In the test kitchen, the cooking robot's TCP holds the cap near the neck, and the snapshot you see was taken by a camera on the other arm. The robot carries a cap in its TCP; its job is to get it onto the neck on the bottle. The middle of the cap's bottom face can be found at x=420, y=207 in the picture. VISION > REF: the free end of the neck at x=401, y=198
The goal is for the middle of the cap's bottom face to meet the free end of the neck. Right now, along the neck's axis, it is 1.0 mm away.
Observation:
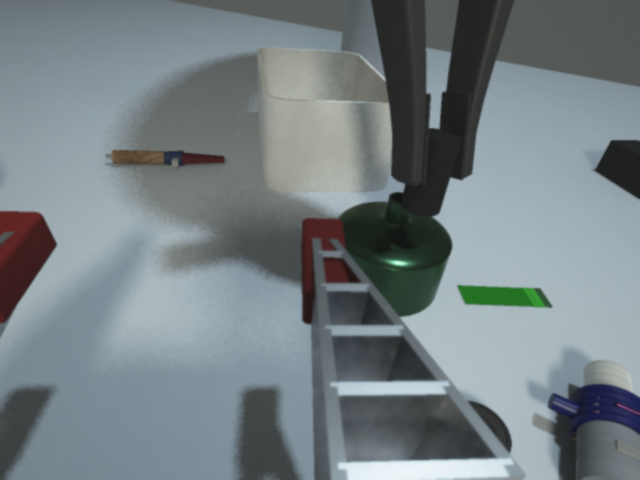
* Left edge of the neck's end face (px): x=389, y=195
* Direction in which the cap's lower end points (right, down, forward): [-0.11, 0.85, 0.51]
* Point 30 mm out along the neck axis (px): x=416, y=133
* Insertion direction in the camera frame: [-0.08, 0.80, 0.59]
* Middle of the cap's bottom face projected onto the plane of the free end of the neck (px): x=419, y=209
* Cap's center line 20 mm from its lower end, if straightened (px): x=431, y=165
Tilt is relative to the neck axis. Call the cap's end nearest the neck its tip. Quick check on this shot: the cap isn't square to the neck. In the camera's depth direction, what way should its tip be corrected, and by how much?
Away from the camera, 5.8°
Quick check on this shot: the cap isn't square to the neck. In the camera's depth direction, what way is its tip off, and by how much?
Toward the camera, 5.8°
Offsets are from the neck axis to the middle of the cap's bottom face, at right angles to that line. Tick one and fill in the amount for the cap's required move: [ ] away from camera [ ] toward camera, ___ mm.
Away from camera, 6.7 mm
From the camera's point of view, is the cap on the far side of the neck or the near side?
The near side
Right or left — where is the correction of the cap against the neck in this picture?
Left
